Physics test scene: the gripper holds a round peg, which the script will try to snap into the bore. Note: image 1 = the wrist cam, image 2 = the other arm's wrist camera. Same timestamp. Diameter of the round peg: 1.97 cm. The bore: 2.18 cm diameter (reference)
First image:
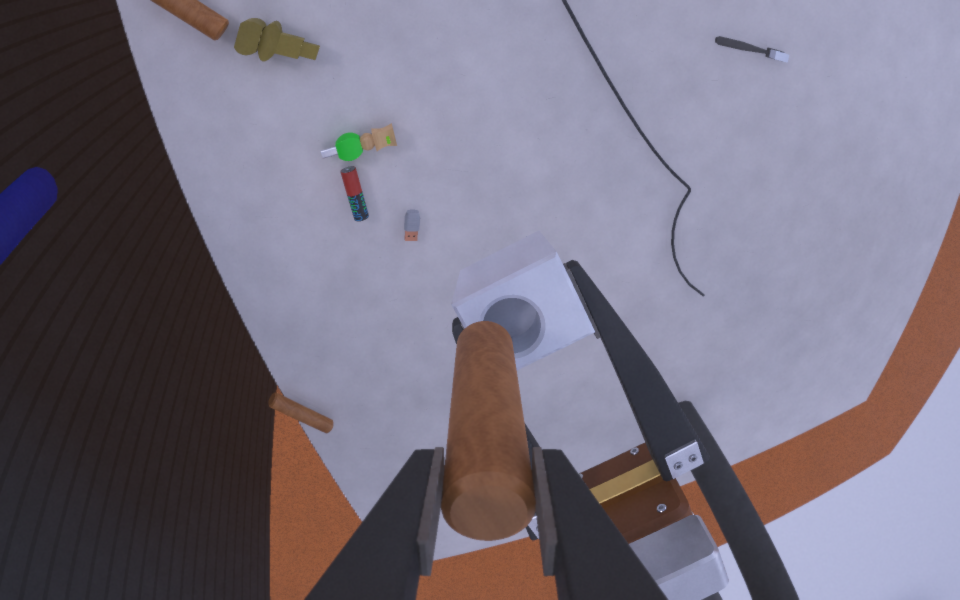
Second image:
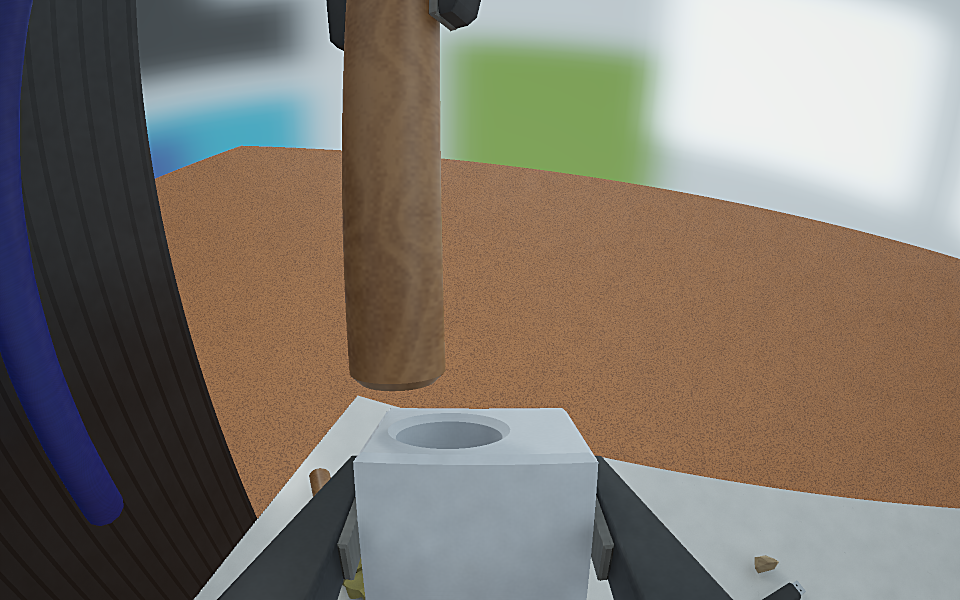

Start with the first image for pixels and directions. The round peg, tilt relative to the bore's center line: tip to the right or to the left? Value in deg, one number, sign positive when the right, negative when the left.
-1

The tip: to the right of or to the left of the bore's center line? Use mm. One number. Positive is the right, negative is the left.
-10.2

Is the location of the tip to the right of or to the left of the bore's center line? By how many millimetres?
left, 10.2 mm

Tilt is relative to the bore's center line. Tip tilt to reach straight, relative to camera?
4° away from the camera.

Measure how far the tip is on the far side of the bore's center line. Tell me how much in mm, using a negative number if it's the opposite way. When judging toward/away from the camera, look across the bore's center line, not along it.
2.7

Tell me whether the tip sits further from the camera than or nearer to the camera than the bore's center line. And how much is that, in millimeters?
further, 2.7 mm
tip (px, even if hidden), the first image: (484, 344)
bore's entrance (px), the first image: (511, 327)
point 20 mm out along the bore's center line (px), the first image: (514, 345)
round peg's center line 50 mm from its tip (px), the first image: (486, 420)
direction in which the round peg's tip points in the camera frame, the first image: [0.00, -0.32, 0.95]
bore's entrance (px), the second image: (449, 429)
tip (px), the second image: (398, 380)
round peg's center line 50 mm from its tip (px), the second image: (391, 133)
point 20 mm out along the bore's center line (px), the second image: (448, 331)
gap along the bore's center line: 9.8 mm
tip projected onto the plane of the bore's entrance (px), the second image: (399, 425)
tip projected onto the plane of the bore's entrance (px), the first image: (484, 336)
